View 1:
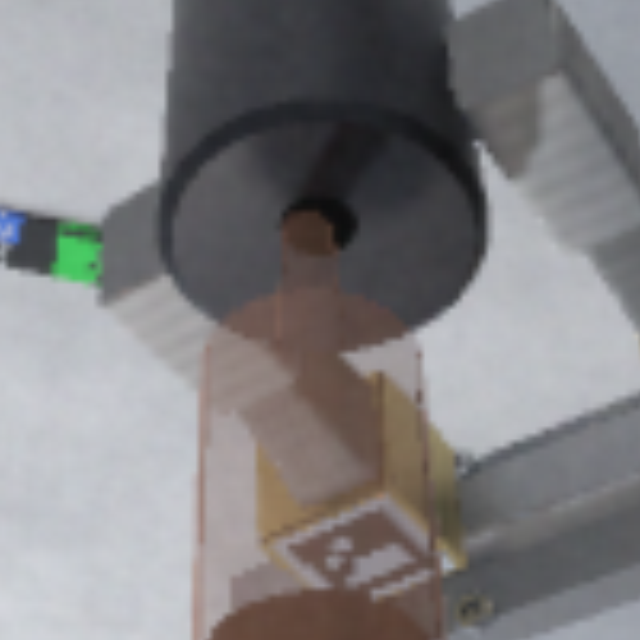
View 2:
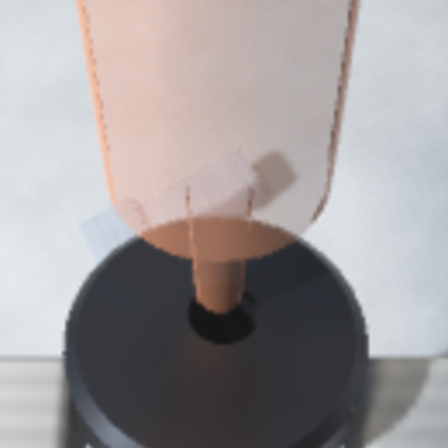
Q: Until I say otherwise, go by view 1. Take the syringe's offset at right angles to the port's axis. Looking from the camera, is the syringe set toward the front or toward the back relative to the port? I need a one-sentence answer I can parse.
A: It is set toward the front.
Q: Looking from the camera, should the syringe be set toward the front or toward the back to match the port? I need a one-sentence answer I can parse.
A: It should be set toward the back.
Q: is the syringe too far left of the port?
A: yes
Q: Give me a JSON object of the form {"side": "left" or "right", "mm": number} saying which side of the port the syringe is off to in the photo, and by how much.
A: {"side": "left", "mm": 0.9}
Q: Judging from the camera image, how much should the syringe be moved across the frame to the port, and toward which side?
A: 0.9 mm toward the right
